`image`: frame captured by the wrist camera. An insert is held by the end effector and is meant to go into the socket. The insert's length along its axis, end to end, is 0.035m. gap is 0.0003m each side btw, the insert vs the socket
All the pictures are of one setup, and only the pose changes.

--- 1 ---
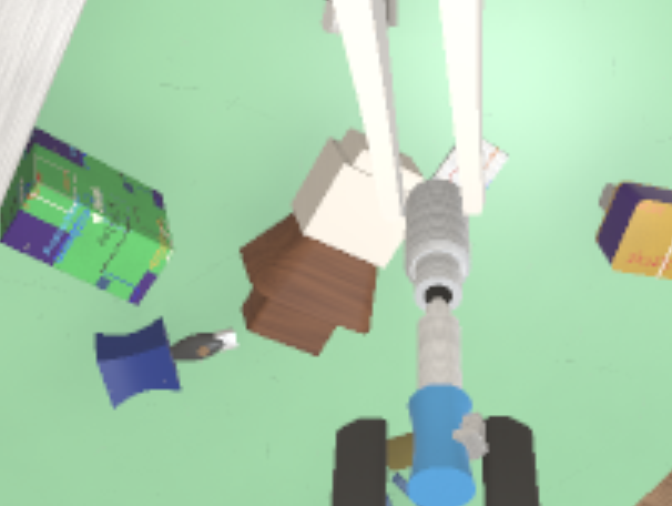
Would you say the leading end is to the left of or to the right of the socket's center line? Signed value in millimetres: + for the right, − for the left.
0.0
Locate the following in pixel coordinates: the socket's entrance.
(438, 296)
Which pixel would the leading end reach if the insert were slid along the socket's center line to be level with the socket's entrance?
(438, 296)
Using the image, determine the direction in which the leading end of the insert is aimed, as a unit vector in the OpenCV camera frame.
[0.01, -0.70, 0.71]

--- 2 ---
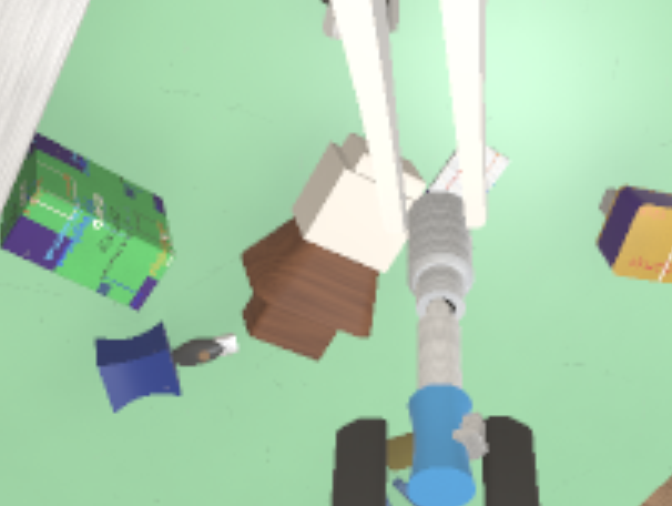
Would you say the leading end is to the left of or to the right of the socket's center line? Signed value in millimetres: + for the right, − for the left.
-0.4
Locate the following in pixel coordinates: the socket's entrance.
(440, 309)
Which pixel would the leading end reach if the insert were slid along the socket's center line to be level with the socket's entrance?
(438, 303)
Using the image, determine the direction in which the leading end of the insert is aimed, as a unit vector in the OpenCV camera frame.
[0.01, -0.70, 0.71]

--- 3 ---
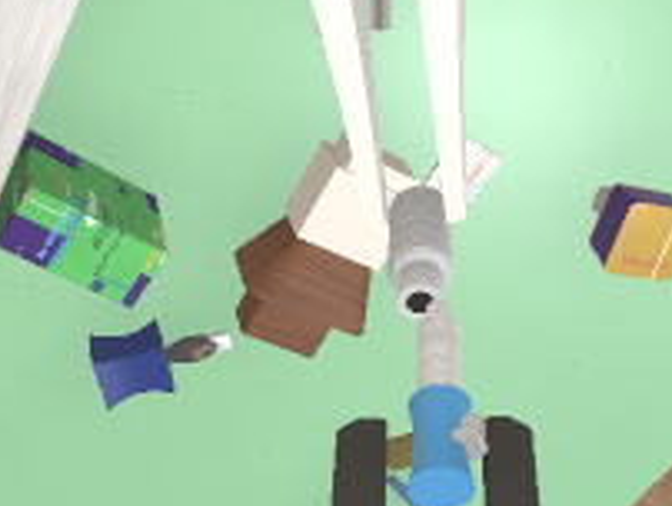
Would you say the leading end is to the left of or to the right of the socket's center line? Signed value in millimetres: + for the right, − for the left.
2.7
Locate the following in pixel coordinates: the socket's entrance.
(420, 302)
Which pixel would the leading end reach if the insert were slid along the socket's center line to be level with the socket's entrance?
(438, 294)
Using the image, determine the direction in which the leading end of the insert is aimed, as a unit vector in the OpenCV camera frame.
[0.01, -0.70, 0.71]

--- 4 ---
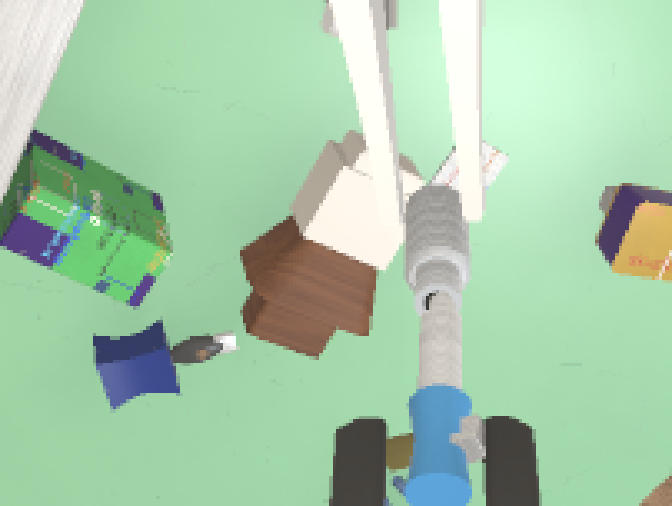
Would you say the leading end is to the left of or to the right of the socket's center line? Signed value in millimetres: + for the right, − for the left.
0.6
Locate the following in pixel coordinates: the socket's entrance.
(438, 303)
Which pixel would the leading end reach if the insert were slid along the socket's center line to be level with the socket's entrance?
(442, 296)
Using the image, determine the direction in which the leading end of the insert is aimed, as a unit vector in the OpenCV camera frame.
[0.03, -0.74, 0.67]

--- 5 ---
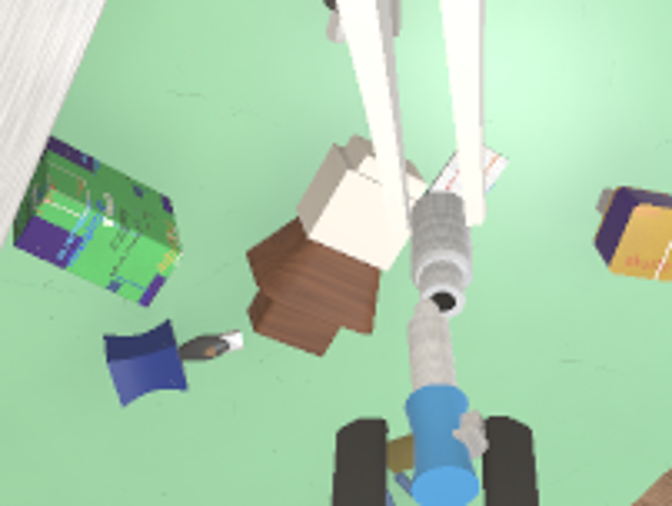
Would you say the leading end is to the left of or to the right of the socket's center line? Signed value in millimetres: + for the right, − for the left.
-2.6
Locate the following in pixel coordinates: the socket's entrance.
(442, 301)
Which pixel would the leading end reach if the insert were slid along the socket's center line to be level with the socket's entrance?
(425, 263)
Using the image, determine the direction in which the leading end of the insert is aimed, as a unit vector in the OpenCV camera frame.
[-0.06, -0.70, 0.71]

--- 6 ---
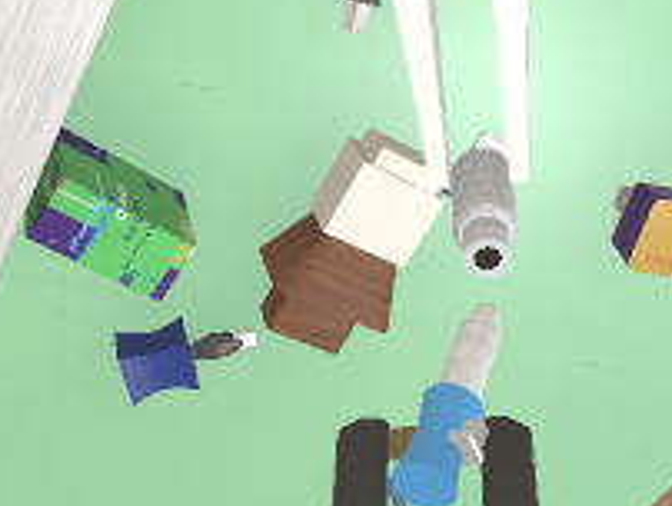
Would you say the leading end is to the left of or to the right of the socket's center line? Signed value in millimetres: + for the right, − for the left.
-0.3
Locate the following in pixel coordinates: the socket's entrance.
(487, 258)
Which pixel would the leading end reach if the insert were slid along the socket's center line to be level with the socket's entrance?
(486, 270)
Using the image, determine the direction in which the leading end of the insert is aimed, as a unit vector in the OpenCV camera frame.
[0.28, -0.67, 0.69]

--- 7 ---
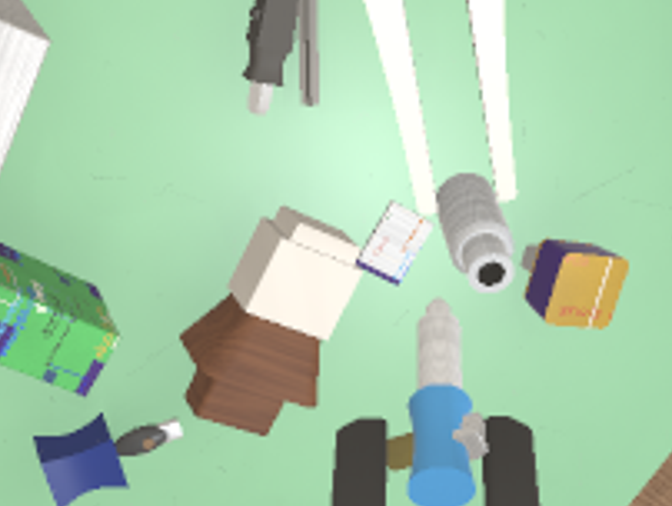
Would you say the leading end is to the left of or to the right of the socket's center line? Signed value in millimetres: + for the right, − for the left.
-8.9
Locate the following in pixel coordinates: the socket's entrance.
(491, 274)
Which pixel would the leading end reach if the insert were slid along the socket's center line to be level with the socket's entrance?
(431, 281)
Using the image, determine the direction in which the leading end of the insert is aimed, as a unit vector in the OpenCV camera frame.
[0.01, -0.70, 0.71]
